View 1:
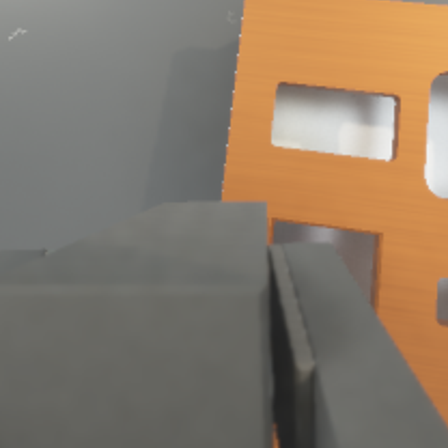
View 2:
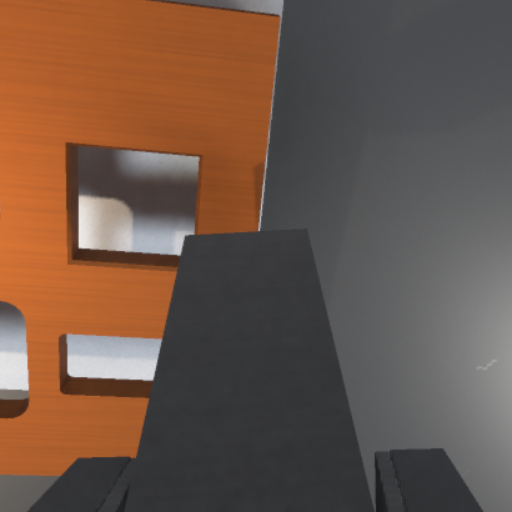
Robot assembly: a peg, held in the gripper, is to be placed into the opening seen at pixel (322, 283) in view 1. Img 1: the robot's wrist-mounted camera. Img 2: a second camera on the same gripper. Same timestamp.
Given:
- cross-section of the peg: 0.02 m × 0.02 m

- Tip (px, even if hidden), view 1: (217, 254)
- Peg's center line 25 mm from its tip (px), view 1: (203, 282)
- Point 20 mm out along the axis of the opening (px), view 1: (332, 306)
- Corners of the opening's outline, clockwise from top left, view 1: (274, 220), (379, 235), (372, 349), (263, 331)
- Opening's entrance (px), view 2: (133, 210)
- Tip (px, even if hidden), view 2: (249, 284)
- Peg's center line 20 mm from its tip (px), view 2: (250, 349)
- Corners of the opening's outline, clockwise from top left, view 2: (69, 146), (198, 158), (191, 269), (71, 261)
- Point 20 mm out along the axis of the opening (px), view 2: (113, 255)
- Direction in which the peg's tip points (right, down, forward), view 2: [-0.10, -0.38, 0.92]
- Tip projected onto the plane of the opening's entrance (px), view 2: (249, 245)
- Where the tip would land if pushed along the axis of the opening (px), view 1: (223, 242)
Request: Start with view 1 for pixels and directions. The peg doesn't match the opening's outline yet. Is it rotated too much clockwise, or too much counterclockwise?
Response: It's rotated too much counterclockwise.
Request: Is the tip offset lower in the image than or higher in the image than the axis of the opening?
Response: Higher
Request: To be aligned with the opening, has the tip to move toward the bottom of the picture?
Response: Yes
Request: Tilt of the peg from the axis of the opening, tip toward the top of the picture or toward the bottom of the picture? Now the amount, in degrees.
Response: 0°
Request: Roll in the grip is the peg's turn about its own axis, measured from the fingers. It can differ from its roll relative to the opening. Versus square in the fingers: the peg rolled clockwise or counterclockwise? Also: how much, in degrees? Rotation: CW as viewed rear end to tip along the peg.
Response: 0°
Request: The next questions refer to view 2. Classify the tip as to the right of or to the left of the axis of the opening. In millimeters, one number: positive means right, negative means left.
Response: +22.6
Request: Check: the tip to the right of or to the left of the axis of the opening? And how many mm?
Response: 22.6 mm right
